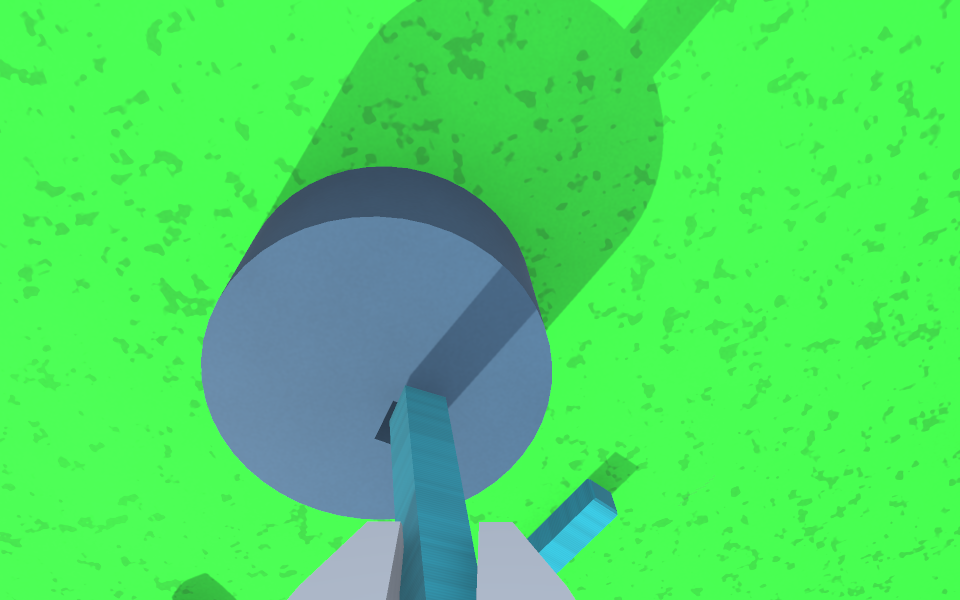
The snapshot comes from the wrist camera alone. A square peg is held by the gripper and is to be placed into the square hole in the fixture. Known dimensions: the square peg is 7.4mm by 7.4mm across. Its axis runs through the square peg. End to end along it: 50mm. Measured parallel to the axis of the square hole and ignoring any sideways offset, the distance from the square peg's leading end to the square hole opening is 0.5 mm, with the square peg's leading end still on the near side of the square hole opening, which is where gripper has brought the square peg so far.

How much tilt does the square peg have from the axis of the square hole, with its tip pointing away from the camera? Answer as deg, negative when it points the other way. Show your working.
If it were straight, the square peg would be seen about 33° from end-on
It's seen about 32° from end-on
Its rear end leans 33 - 32 = 1° towards the camera, so its tip points away from the camera
=> 1
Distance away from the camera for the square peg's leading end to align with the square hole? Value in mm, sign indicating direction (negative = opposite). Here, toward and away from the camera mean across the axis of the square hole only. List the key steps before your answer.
Tip at [417, 407], square hole at [406, 427]
Gap along the axis ≈ 0.5 mm
Pushed straight in, it lands at [417, 406]
Its miss has a component of 22.2 px towards the camera
Scale that way ≈ 4.88 px/mm
Offset = 22.2 / 4.88 = 4.5 mm
=> 4.5
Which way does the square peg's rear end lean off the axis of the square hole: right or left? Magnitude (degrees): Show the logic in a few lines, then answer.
Tip at [417, 407]
30 mm back along its center line: [431, 522]
If it were straight, that would be at [413, 526]
The difference has a component of 17.0 px right
At about 7.32 px/mm, that's 17.0 / 7.32 = 2.3 mm
Its rear end leans asin(2.3 / 30) = 4° that way, so its tip points left
=> 4 degrees right
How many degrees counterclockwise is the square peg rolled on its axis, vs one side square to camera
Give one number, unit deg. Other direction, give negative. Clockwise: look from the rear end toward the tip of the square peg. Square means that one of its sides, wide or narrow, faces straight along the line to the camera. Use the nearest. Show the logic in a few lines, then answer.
Across its tip, its midline runs from [399, 402] to [434, 412]
Square to the camera, that would run from [398, 410] to [435, 405]
So it's rolled about 27° clockwise
=> -27
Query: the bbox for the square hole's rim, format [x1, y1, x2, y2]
[374, 400, 438, 454]
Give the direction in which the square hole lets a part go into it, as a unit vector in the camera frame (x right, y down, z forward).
[-0.06, -0.42, 0.91]
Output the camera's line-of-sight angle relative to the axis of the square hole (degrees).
34
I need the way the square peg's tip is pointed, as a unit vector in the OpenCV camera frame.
[-0.14, -0.40, 0.91]
